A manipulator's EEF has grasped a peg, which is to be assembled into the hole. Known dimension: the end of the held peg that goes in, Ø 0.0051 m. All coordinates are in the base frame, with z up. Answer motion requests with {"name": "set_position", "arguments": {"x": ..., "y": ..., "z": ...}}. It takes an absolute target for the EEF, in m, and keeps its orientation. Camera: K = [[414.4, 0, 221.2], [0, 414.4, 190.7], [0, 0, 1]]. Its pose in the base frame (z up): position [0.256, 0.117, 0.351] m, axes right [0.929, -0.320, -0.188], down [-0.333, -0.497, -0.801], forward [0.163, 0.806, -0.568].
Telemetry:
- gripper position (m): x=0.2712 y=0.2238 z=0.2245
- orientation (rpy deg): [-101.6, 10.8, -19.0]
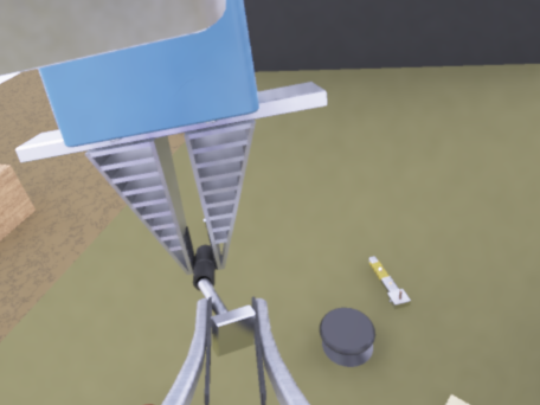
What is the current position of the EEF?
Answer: x=0.2712 y=0.2238 z=0.2245
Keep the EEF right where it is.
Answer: {"name": "set_position", "arguments": {"x": 0.2712, "y": 0.2238, "z": 0.2245}}
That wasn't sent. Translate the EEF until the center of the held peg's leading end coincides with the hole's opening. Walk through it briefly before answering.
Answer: Now at x=0.2712 y=0.2238 z=0.2245
Move by x=0.0002 y=0.0011 z=-0.0002
x: 0.2712 + 0.0002 = 0.2714
y: 0.2238 + 0.0011 = 0.2249
z: 0.2245 - 0.0002 = 0.2243
Answer: {"name": "set_position", "arguments": {"x": 0.2714, "y": 0.2249, "z": 0.2243}}
